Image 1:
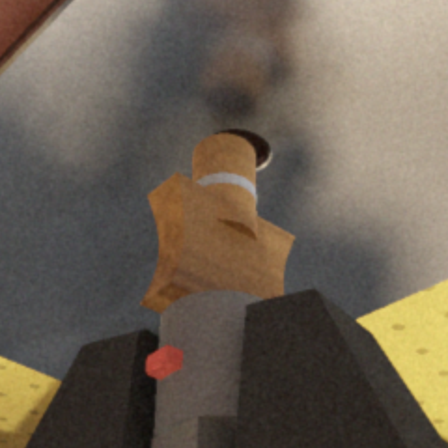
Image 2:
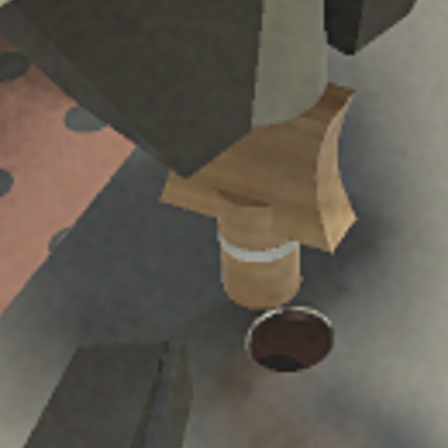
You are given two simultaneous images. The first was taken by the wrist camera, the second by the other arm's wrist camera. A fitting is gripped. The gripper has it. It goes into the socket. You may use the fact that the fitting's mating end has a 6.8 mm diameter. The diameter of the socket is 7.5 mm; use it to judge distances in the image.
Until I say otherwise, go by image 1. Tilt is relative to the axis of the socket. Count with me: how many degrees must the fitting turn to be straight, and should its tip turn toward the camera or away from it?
2 degrees, toward the camera.
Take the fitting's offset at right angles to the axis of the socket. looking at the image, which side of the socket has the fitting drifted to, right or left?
left
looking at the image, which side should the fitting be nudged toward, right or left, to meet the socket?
right
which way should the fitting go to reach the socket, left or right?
right
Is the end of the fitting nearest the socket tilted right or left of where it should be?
left
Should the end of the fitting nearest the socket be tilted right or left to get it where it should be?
right
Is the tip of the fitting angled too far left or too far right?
Too far left
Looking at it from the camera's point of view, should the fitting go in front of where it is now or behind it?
behind
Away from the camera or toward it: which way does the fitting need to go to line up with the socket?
away
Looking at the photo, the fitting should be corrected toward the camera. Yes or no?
No
